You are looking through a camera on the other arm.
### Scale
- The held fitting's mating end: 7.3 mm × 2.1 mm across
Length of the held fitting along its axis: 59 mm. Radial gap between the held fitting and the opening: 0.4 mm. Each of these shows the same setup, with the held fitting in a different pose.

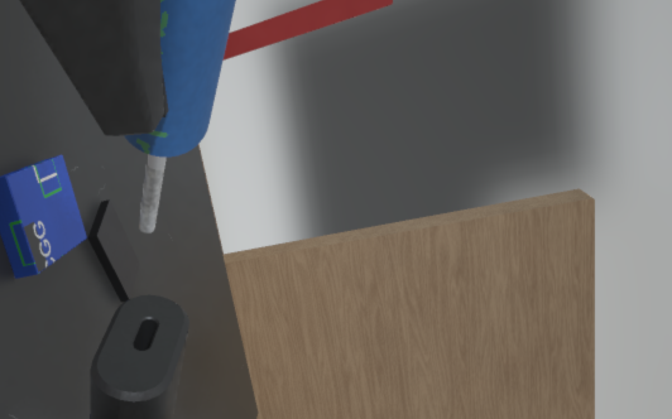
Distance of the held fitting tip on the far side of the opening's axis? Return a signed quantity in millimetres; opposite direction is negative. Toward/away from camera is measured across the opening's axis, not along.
-3.4
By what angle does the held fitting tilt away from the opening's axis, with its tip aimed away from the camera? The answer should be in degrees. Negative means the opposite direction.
5.2
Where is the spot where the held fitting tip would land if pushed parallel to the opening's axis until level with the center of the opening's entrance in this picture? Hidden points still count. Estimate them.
[136, 346]

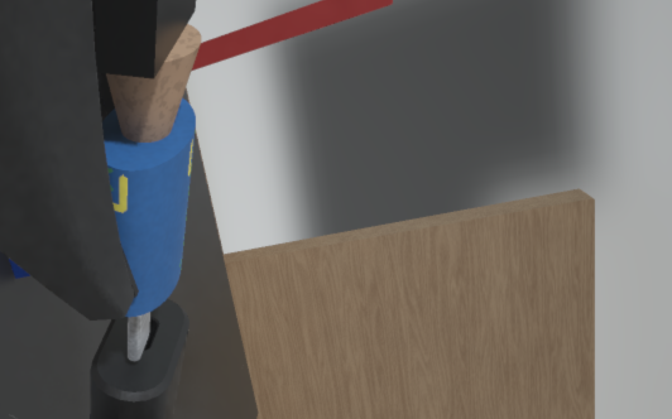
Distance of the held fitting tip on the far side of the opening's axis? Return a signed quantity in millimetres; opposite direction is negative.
-5.6
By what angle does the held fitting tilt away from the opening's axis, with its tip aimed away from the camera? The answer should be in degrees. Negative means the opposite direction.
2.1
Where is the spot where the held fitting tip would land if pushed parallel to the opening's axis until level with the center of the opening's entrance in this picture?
[137, 356]

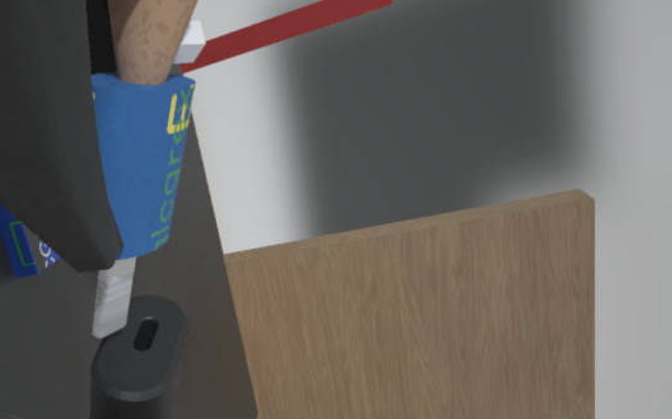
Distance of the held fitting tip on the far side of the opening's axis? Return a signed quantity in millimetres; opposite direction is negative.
-4.4
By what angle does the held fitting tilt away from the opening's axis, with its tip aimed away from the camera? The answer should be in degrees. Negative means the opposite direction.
-13.2
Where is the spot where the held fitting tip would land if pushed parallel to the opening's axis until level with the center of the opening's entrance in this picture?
[108, 349]

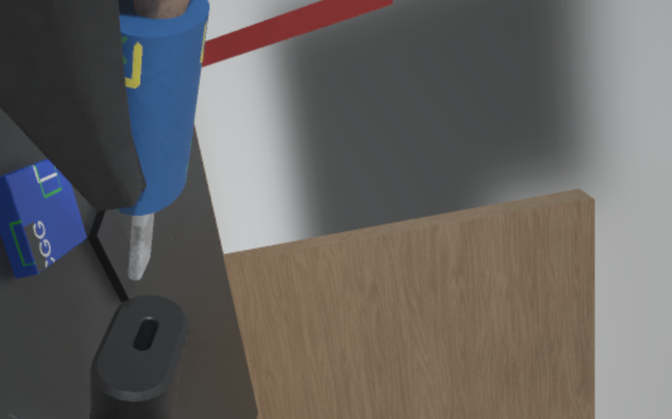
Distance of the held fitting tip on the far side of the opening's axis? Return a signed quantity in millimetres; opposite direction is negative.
2.3
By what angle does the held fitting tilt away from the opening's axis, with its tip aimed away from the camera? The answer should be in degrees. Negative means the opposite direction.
0.0
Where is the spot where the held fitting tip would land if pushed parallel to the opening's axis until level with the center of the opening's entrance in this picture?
[134, 322]

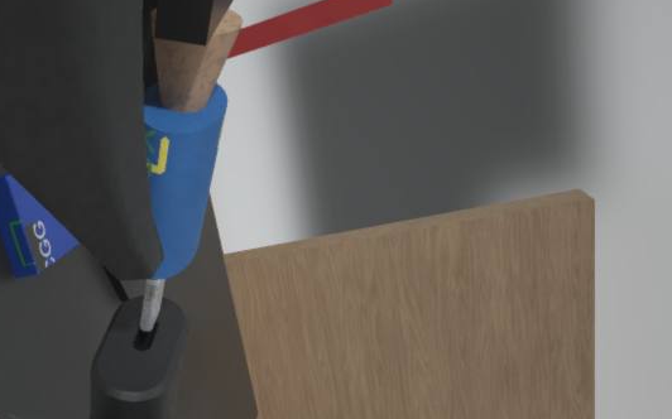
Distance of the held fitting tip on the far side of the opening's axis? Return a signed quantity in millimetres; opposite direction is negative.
2.0
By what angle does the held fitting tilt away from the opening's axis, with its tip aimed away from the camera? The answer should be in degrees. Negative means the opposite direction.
-1.0
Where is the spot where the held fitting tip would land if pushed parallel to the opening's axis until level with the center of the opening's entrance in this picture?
[149, 325]

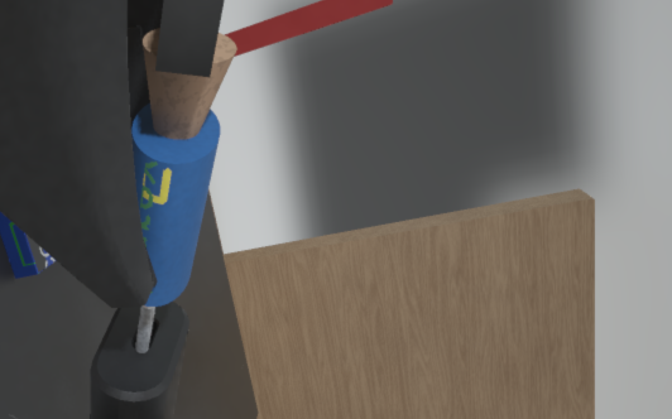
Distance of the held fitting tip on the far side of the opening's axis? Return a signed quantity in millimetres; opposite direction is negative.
-1.6
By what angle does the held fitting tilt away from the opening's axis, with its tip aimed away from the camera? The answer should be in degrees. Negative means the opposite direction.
-0.4
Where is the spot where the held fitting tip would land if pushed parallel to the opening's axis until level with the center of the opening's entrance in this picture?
[143, 339]

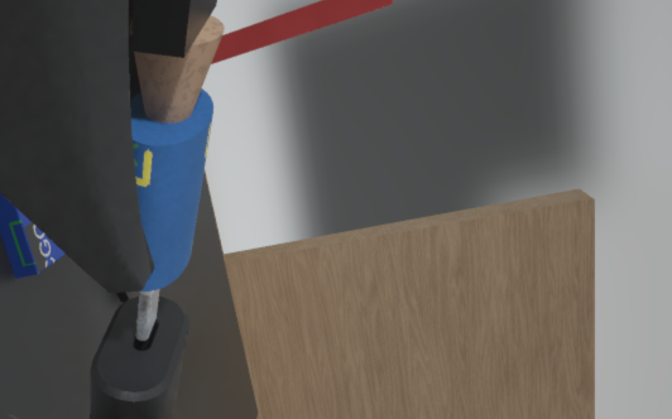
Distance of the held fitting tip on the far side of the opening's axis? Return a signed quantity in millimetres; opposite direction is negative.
0.0
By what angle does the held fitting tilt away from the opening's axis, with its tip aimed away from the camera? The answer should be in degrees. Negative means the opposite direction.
0.0
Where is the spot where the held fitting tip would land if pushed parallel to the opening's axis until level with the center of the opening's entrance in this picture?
[145, 333]
